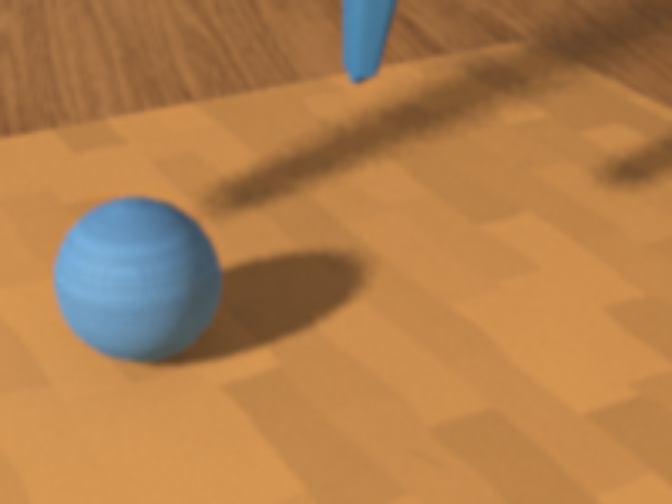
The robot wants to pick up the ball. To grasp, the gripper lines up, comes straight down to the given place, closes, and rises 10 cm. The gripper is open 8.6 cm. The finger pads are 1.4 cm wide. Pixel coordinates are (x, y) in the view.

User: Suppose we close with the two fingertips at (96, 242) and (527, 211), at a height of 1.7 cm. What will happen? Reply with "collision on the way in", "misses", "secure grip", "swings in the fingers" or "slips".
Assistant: collision on the way in
